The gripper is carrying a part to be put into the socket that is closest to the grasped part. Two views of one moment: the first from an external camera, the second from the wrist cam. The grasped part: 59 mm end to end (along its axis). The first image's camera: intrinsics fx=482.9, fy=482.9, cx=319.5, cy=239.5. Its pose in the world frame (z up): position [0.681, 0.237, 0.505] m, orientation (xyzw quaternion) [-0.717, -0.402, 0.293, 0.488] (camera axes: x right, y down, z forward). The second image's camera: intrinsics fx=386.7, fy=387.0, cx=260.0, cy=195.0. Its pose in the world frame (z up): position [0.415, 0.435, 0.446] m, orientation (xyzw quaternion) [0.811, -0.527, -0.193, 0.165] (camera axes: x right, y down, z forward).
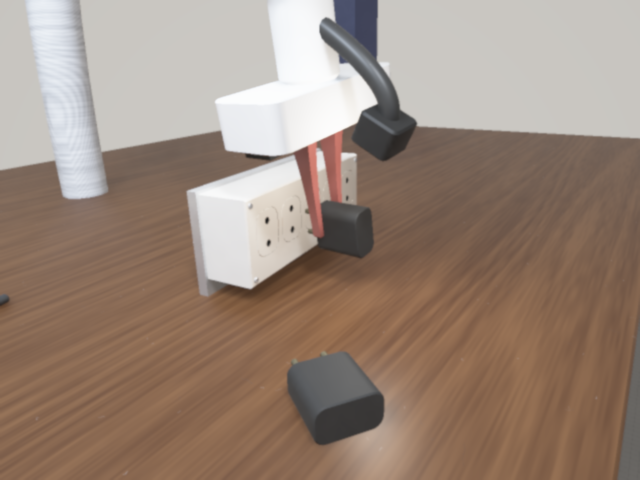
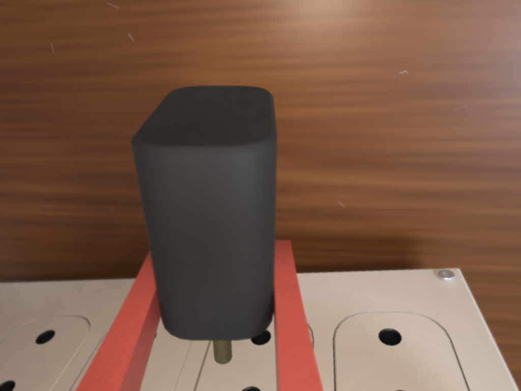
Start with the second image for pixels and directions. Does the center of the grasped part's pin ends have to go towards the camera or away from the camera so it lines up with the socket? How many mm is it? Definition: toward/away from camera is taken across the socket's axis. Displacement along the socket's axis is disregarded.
Towards, 4.6 mm
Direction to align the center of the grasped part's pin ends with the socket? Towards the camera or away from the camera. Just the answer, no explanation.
Towards
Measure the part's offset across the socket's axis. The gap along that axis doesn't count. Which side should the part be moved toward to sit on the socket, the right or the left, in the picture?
right
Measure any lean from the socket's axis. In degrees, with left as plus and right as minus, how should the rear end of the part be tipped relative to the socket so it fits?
+8.1°
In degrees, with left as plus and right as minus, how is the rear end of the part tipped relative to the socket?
-8.1°
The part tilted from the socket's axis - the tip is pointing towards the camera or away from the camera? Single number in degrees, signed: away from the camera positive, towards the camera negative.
4.0
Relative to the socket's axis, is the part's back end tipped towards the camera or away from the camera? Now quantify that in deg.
Towards, 4.0 degrees
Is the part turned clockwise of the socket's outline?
No.
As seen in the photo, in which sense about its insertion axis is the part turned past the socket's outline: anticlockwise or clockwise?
anticlockwise
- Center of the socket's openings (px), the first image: (291, 218)
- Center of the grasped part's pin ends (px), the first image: (307, 221)
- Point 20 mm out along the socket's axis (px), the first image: (312, 222)
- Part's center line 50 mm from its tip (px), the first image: (356, 231)
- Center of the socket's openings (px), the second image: (255, 364)
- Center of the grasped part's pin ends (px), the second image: (226, 327)
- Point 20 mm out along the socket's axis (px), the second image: (243, 309)
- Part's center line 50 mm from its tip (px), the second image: (215, 151)
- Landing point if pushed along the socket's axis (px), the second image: (234, 357)
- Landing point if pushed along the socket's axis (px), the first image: (296, 219)
